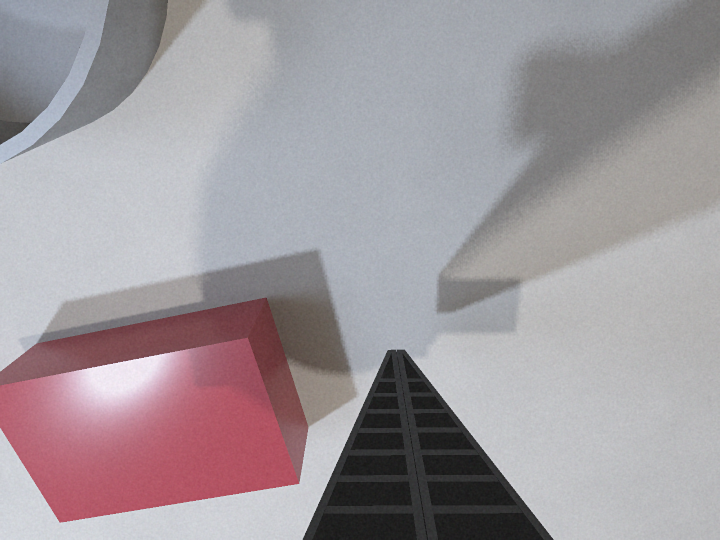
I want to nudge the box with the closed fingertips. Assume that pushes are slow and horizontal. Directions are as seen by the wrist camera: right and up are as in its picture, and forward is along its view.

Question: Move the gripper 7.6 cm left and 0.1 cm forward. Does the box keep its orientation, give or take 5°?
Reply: No.

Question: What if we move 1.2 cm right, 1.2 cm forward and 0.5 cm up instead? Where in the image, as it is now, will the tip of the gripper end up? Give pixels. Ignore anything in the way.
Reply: [426, 349]

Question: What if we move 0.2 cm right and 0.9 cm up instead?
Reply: [402, 344]

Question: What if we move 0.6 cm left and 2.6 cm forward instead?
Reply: [375, 355]

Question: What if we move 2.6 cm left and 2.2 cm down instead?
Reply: [318, 432]

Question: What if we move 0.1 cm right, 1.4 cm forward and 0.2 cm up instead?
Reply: [396, 355]

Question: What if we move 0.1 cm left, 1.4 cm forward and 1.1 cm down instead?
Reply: [389, 390]

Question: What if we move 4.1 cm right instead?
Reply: [516, 369]
